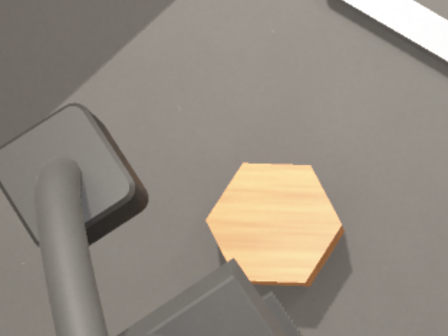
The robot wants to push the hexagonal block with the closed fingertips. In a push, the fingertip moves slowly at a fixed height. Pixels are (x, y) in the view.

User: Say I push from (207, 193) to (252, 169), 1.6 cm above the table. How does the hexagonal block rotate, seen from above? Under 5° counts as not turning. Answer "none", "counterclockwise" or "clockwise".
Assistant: clockwise

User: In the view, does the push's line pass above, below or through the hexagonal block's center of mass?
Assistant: Above it

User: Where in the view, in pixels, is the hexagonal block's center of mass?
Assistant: (277, 225)
